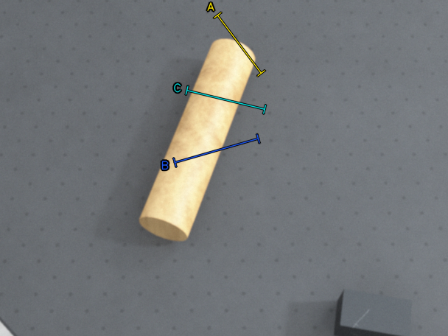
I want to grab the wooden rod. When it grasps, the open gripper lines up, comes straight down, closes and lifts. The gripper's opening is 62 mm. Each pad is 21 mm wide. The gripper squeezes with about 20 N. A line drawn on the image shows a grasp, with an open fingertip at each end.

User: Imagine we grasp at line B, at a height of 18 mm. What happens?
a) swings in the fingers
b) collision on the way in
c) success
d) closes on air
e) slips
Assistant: b
